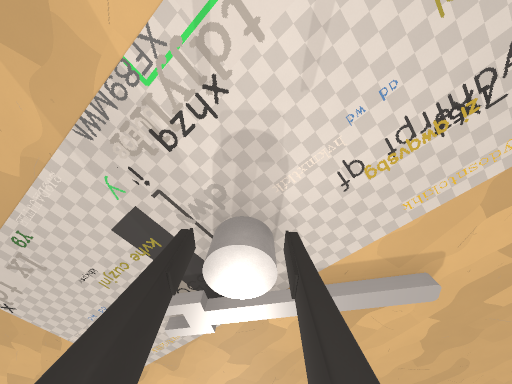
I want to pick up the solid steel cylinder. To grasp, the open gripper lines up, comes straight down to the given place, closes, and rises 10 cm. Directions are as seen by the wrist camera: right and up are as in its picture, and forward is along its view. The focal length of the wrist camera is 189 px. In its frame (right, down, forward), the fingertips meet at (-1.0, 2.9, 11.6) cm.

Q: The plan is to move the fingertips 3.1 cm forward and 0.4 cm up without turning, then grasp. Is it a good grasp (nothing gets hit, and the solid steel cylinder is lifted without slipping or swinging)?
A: No
